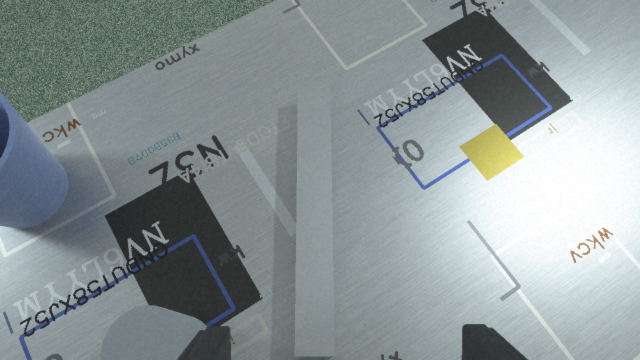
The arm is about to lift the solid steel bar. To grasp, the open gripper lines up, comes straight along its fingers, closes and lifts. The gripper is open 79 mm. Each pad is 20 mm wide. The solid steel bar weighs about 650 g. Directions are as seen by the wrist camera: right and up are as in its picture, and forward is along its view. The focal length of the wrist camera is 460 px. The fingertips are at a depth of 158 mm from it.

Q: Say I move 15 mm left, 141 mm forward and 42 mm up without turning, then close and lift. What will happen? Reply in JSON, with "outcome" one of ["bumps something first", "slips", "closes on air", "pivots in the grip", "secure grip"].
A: {"outcome": "secure grip"}

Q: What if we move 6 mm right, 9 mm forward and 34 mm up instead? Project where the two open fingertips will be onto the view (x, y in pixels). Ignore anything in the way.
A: [253, 254] and [470, 253]

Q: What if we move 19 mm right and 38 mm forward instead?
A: [293, 323] and [478, 322]

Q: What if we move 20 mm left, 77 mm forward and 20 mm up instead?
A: [221, 261] and [375, 260]

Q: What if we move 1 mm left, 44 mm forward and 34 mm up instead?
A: [248, 242] and [427, 241]
